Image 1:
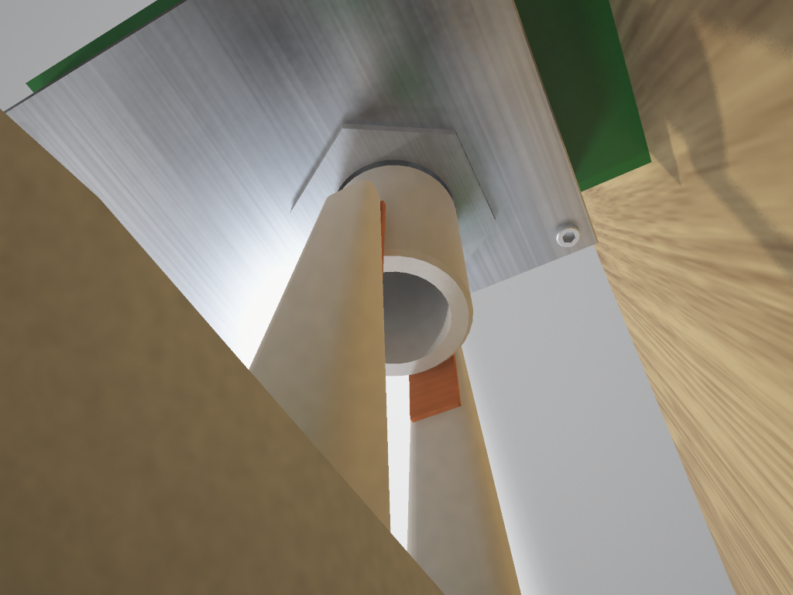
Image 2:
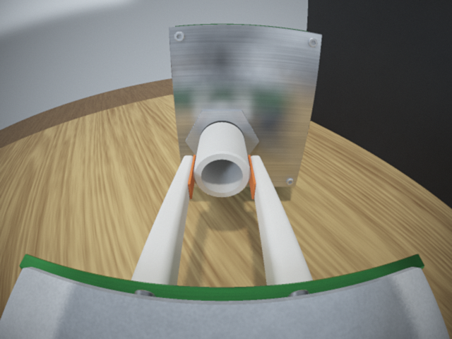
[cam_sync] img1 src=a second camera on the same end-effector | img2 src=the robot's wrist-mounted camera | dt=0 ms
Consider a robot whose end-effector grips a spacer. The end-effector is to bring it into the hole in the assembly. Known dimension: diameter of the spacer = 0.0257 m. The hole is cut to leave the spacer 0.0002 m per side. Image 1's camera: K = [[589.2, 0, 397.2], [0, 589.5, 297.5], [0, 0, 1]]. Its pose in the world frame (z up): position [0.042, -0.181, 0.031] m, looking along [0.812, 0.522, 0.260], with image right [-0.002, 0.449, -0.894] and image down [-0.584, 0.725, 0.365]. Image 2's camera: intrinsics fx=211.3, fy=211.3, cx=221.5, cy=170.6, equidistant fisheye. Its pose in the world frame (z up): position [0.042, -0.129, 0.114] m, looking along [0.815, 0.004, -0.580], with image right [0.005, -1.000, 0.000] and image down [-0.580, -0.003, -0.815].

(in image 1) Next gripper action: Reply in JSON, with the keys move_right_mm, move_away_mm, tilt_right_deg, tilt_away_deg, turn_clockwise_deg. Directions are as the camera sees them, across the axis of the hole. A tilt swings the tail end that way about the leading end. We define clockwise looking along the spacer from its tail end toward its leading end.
{"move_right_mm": 0.0, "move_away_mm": -0.1, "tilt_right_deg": 0, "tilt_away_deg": 0, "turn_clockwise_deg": 0}
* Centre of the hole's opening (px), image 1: (393, 219)
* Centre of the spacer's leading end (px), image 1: (394, 224)
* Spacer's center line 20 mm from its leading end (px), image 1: (393, 279)
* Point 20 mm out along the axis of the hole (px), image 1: (393, 272)
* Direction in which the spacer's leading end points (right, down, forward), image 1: [0.00, -0.58, 0.81]
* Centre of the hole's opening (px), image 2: (222, 141)
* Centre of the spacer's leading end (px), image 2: (221, 143)
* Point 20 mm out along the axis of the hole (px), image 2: (222, 160)
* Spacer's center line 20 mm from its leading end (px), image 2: (221, 162)
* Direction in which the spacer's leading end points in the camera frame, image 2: [0.00, -0.58, 0.81]
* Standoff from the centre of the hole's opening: 2.1 mm
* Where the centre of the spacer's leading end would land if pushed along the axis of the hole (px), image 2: (221, 141)
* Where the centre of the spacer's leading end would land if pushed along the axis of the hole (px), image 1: (394, 219)
